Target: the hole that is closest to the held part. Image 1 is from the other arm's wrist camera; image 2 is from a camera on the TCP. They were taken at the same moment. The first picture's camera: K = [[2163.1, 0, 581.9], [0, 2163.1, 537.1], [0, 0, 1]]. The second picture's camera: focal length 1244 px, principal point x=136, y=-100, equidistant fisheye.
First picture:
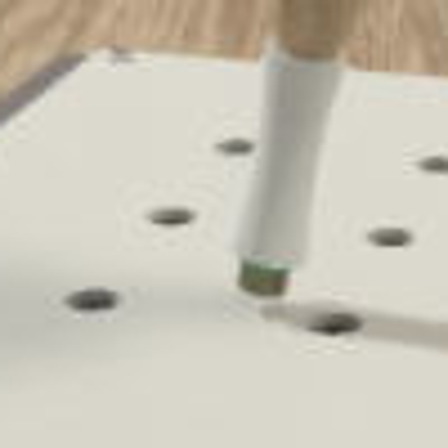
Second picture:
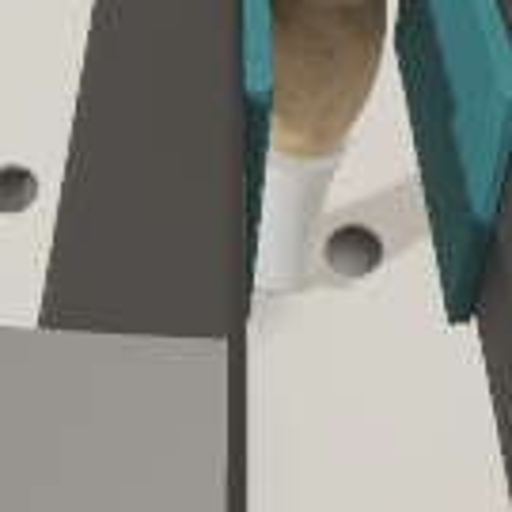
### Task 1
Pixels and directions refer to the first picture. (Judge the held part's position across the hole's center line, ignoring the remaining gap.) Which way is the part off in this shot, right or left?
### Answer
It's off to the left.
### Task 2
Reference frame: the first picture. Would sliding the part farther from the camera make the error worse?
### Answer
Yes
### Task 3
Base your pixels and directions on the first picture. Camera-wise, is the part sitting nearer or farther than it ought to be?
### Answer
farther
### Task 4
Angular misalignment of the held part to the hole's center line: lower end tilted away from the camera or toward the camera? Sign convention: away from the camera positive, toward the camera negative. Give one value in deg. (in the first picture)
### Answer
0
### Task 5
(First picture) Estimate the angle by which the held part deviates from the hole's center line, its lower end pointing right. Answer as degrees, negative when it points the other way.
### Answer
-12
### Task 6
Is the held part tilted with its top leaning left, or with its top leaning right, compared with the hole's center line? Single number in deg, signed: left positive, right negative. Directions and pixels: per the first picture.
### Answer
-12
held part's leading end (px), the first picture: x=261, y=288
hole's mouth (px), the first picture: x=333, y=323
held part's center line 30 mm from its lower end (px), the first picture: x=305, y=58
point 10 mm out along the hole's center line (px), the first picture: x=332, y=248
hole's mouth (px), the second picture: x=353, y=249
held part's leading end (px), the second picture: x=273, y=271
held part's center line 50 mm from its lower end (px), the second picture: x=322, y=5
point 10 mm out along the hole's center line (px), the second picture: x=354, y=221
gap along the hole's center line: 2.8 mm
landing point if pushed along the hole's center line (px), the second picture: x=274, y=278
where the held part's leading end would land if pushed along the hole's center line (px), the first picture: x=261, y=308
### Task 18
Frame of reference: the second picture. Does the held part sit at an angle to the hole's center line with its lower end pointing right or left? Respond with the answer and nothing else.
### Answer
left
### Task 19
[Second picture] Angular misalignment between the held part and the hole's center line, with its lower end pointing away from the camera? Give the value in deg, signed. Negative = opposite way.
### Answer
-9
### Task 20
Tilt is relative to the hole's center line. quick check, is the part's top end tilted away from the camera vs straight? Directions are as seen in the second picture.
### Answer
yes
